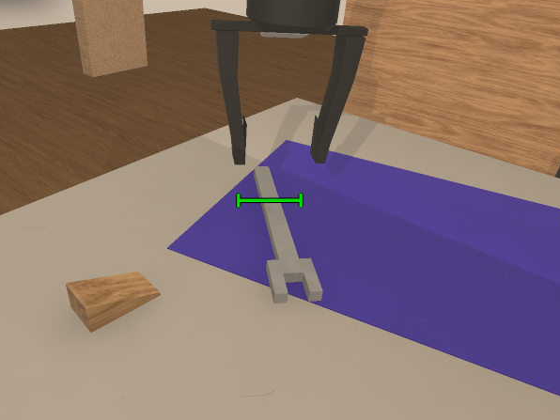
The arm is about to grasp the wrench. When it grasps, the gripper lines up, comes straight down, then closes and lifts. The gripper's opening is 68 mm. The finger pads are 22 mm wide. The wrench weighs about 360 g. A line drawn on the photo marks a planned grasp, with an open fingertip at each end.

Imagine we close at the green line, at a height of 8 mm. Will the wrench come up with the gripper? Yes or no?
Yes
